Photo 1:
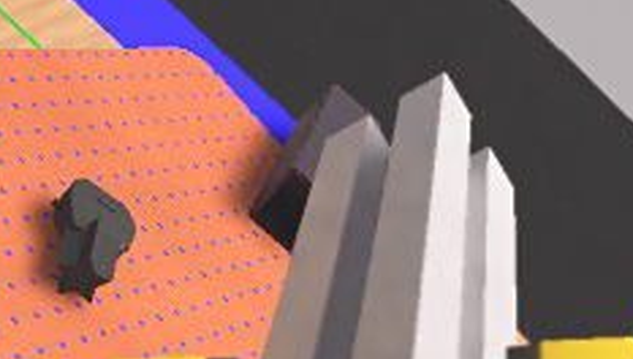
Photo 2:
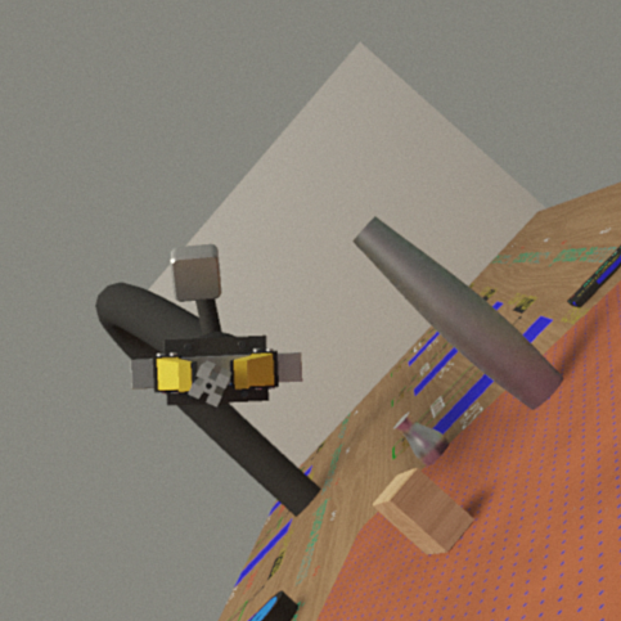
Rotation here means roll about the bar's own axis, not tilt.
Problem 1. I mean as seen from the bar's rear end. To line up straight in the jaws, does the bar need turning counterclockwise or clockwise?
clockwise
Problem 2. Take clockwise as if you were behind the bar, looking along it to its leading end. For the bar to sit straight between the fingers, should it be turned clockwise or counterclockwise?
clockwise
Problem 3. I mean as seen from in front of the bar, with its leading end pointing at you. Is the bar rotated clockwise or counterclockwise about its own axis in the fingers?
clockwise
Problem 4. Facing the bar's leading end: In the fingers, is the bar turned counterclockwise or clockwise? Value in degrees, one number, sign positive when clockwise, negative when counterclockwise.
26.9
